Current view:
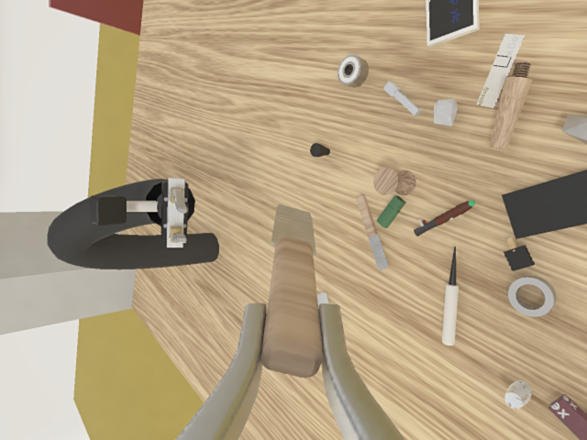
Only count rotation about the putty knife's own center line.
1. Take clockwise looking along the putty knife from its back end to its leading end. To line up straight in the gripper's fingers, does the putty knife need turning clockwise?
no

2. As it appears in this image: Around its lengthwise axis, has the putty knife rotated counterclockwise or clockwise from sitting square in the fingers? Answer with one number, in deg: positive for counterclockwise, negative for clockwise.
-16

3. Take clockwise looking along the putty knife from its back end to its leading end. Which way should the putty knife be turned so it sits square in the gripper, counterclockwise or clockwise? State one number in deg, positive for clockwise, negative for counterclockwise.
-16

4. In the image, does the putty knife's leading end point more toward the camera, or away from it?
away

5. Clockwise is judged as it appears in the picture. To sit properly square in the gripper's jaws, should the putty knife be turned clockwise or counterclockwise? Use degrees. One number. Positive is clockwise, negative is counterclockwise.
-16
